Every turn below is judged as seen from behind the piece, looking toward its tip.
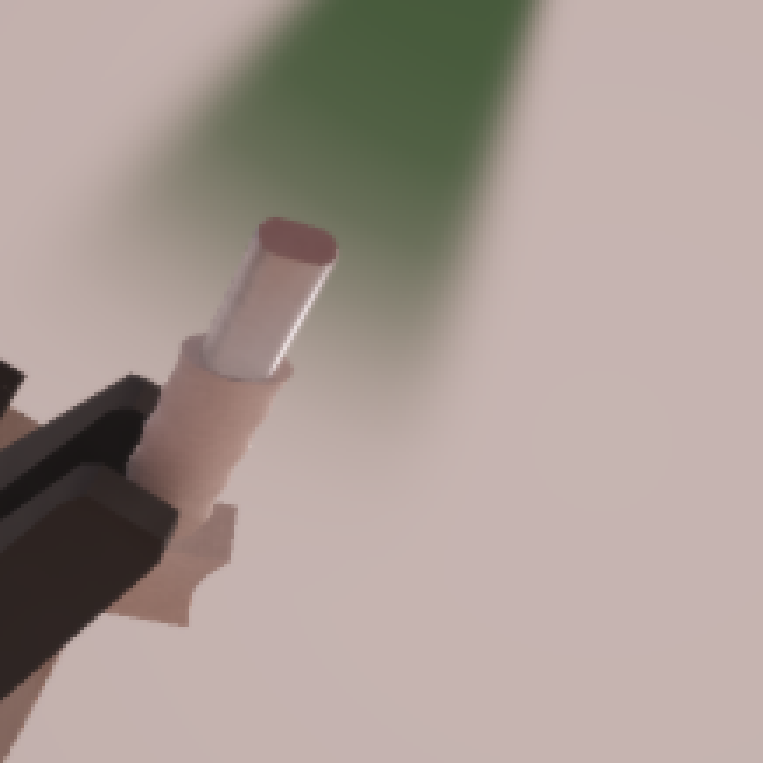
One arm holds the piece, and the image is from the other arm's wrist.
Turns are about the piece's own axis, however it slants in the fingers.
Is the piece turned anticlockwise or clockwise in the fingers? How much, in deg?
16° clockwise
